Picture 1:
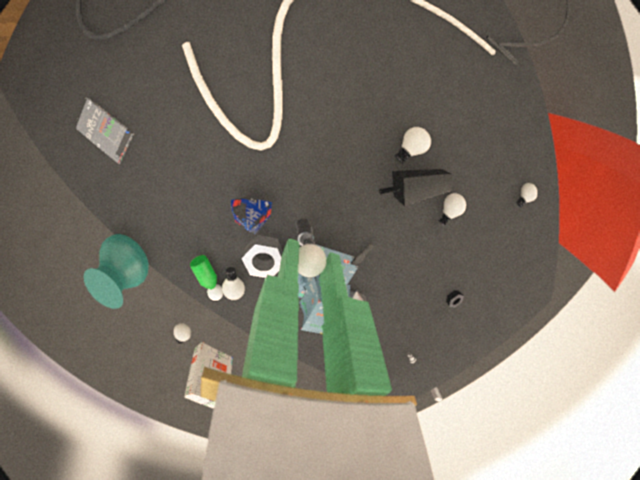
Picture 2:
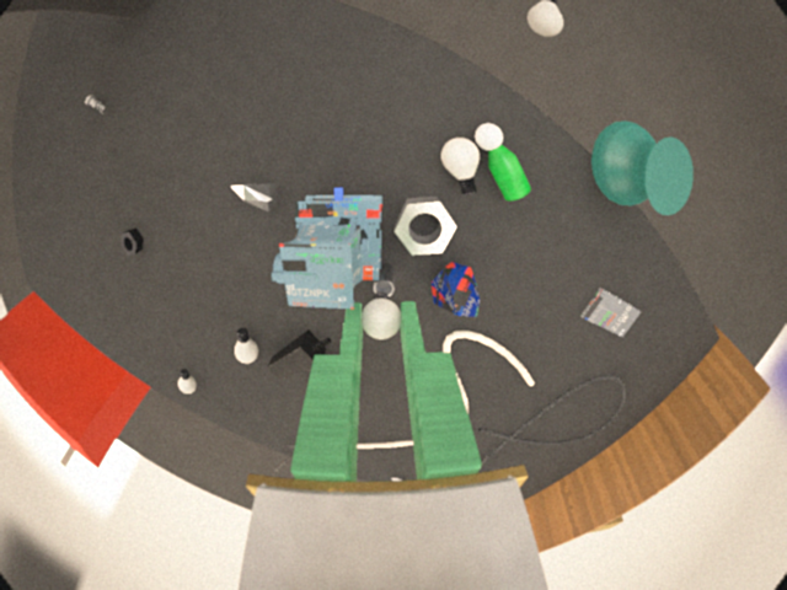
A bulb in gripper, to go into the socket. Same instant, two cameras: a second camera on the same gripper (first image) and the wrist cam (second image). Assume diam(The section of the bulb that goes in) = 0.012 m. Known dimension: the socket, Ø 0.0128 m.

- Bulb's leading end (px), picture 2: [380, 297]
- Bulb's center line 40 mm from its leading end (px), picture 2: [381, 330]
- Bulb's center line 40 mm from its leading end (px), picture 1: [310, 270]
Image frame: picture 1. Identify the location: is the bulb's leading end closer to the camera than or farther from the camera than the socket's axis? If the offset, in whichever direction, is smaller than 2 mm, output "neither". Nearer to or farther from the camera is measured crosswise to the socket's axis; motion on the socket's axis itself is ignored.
neither
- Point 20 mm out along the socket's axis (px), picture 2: [382, 302]
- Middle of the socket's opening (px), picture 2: [383, 288]
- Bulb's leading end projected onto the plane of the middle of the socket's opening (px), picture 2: [381, 291]
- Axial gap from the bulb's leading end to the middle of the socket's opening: 9.7 mm
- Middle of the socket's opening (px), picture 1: [306, 239]
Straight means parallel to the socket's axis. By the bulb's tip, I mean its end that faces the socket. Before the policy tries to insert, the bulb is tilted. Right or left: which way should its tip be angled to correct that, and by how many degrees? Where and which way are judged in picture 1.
Left, 5 degrees
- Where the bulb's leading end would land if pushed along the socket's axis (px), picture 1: [308, 237]
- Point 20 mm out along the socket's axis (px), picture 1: [307, 251]
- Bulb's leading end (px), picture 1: [309, 243]
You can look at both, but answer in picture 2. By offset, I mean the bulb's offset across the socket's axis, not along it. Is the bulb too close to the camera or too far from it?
Too far
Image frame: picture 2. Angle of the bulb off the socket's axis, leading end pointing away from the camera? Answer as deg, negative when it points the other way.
1
